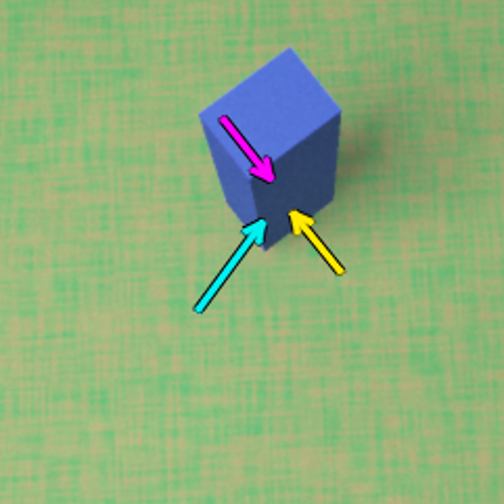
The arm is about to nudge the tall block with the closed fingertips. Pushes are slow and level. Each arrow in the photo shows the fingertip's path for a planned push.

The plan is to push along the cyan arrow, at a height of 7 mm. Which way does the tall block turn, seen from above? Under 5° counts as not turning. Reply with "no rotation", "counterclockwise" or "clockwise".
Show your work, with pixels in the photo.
The push goes from (198, 309) to (262, 223).
In the photo, it goes mostly up.
The center of mass is at (275, 163). Projected to the push's height, it's at (279, 197).
The push's line passes through the center of mass.
Pushing up, through the center of mass, slides it with almost no turn.
Answer: no rotation
